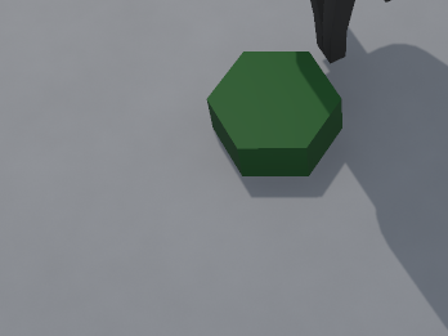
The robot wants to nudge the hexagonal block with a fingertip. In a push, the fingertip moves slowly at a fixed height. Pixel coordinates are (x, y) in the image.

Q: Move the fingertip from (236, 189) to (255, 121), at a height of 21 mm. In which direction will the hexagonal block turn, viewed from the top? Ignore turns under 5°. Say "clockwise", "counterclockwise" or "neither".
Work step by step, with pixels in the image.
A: In the image, it goes mostly up.
The center of mass is at (275, 113). Projected to the push's height, it's at (274, 105).
The push's line passes left of the center of mass.
Pushing up, left of the center of mass, turns it clockwise.
Answer: clockwise
